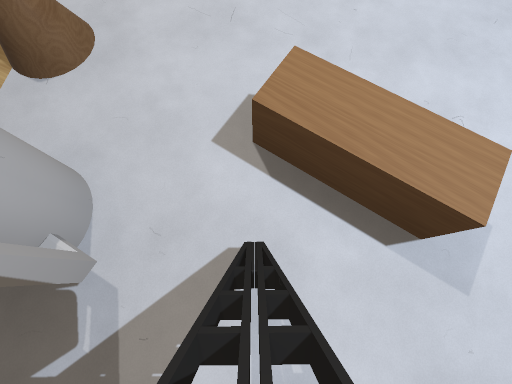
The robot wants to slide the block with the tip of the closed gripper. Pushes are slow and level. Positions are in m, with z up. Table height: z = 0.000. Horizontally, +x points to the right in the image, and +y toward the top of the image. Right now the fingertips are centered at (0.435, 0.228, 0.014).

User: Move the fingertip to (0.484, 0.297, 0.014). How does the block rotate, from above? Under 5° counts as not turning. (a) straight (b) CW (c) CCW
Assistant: b

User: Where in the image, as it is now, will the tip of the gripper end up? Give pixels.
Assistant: (329, 141)

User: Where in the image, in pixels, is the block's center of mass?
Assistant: (359, 145)

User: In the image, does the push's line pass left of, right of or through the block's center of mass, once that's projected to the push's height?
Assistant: Left of it

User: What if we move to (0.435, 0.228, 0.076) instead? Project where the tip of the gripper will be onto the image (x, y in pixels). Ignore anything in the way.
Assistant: (254, 230)
